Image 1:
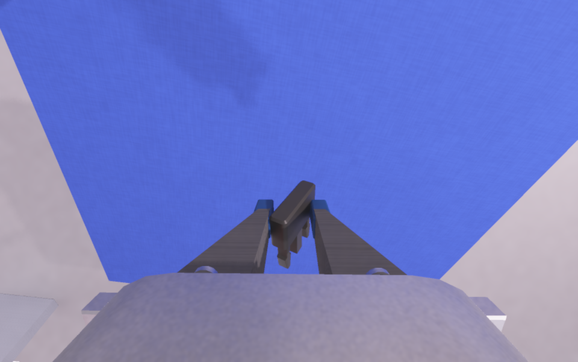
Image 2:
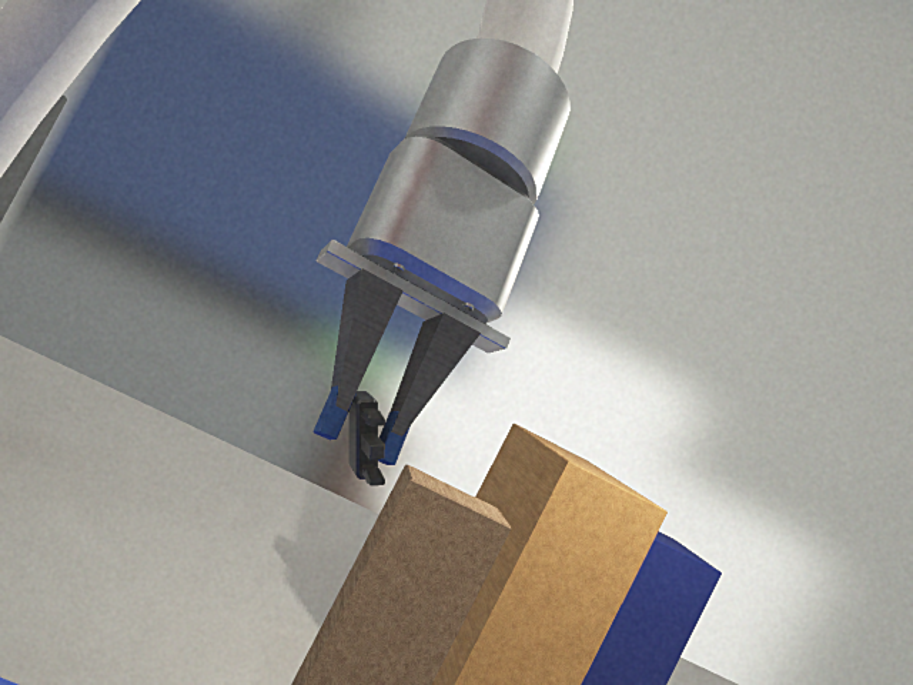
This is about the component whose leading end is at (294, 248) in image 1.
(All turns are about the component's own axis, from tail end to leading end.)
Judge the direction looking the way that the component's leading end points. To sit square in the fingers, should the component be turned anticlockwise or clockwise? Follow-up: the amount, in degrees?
28° anticlockwise

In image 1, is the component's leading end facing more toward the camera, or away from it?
away
